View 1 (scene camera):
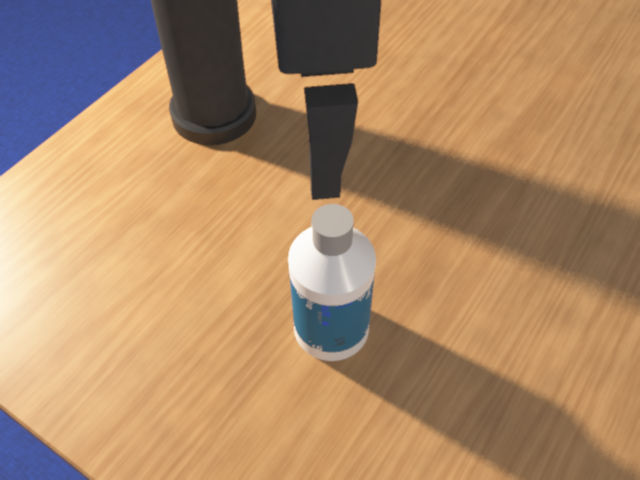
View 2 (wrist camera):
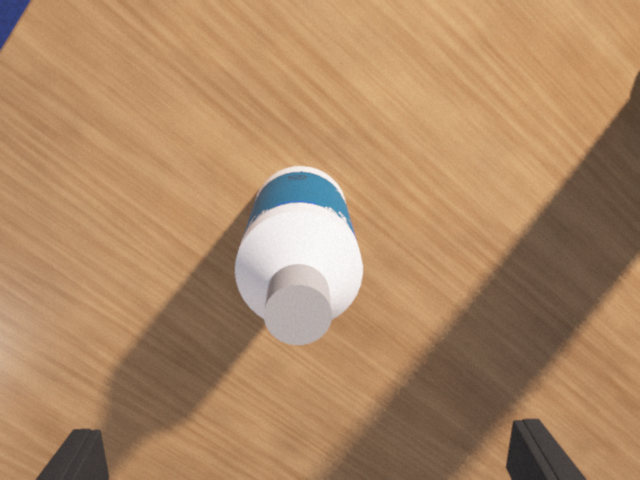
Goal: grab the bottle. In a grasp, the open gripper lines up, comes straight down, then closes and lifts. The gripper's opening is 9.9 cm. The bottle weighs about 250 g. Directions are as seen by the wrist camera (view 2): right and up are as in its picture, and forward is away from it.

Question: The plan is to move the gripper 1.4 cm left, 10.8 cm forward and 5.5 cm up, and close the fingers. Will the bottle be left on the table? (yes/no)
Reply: yes

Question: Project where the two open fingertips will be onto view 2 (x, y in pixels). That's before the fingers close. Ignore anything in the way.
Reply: (175, 232) and (391, 229)

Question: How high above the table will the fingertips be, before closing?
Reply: 11.1 cm

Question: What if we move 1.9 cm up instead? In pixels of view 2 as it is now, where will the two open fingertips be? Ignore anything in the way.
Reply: (105, 374) and (508, 366)
